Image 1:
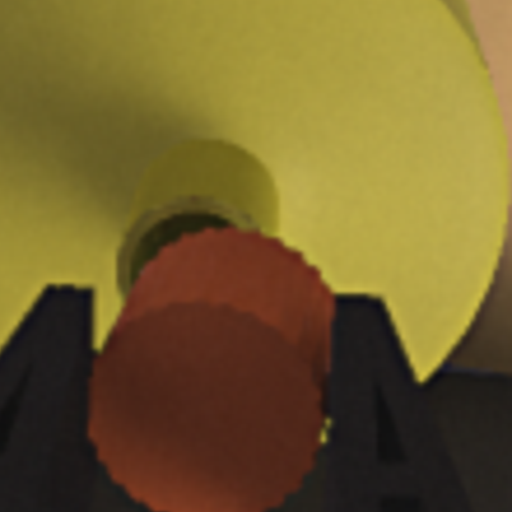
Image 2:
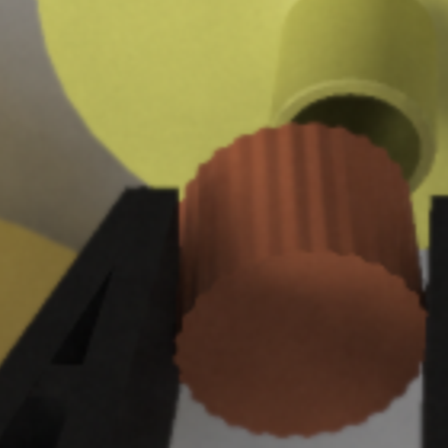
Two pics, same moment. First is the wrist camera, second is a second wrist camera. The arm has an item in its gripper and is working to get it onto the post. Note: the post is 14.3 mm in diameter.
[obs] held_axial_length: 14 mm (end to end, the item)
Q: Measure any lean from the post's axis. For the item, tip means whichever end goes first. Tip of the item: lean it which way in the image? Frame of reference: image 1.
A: Left
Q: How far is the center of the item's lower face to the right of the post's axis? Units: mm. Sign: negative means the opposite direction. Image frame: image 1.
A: 4.1
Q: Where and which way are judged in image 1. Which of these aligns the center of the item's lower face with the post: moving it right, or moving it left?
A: left
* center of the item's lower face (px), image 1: (234, 330)
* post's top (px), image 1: (195, 273)
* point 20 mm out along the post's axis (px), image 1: (174, 387)
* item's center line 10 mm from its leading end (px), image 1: (212, 389)
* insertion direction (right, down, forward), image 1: [-0.01, -0.18, 0.98]
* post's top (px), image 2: (351, 149)
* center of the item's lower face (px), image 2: (295, 214)
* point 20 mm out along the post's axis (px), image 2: (338, 331)
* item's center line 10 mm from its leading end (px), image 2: (301, 309)
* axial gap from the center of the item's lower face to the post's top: 8.8 mm
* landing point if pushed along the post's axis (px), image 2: (303, 140)
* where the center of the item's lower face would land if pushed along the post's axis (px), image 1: (239, 283)
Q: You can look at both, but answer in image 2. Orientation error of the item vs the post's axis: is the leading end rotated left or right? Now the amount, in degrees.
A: 6.7 deg left
